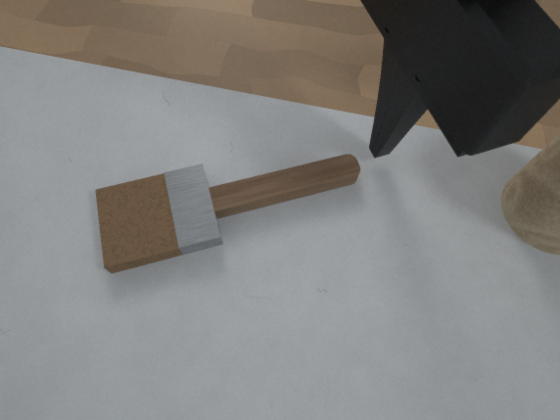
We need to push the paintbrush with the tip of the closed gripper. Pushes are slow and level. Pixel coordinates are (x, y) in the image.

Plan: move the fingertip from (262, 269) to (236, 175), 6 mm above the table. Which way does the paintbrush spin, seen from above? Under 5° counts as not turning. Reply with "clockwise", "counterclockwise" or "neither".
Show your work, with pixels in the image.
In the image, it goes mostly up.
The center of mass is at (206, 204).
The push's line passes right of the center of mass.
Pushing up, right of the center of mass, turns it counterclockwise.
Answer: counterclockwise
